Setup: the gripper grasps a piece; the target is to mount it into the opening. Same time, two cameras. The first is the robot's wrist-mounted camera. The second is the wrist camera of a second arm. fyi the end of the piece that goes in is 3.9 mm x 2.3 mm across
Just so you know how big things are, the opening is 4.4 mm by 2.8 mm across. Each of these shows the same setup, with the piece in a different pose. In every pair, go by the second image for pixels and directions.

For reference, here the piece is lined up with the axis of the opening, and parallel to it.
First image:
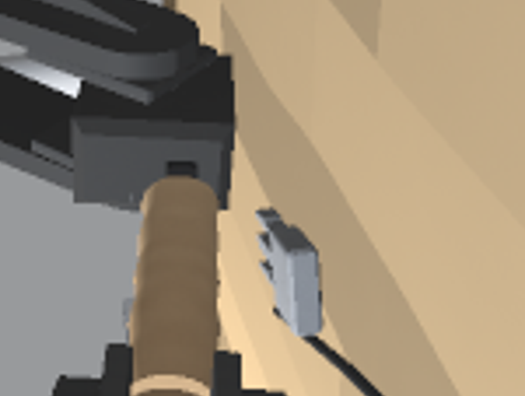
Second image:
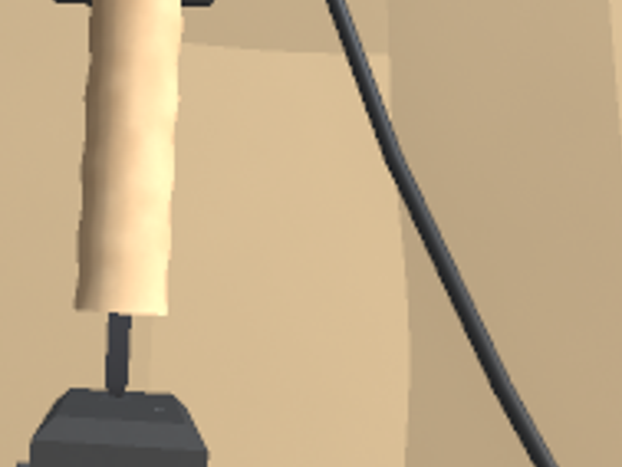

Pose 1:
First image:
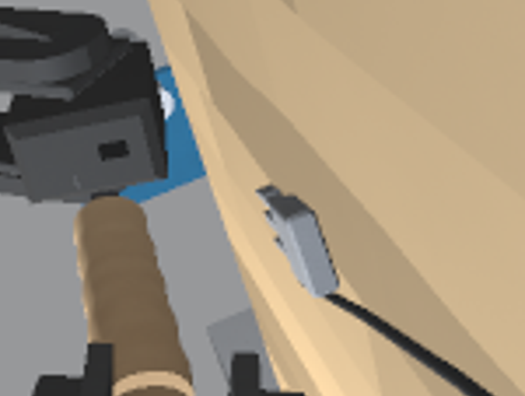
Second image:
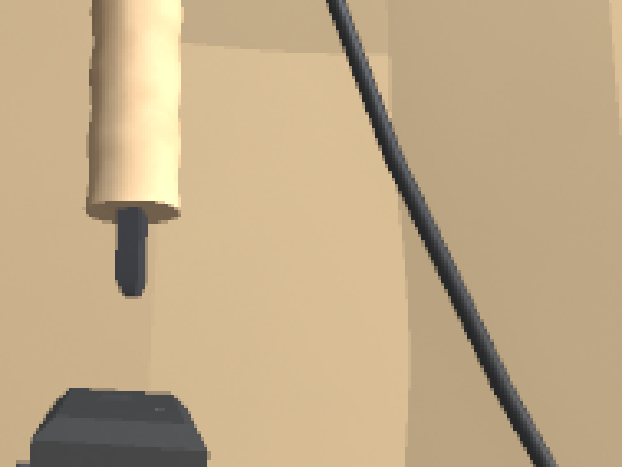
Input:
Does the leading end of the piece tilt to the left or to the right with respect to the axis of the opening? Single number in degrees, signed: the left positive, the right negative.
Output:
-2
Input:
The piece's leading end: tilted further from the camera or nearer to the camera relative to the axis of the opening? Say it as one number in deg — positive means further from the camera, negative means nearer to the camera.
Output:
-9
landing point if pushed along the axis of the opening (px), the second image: [125, 399]
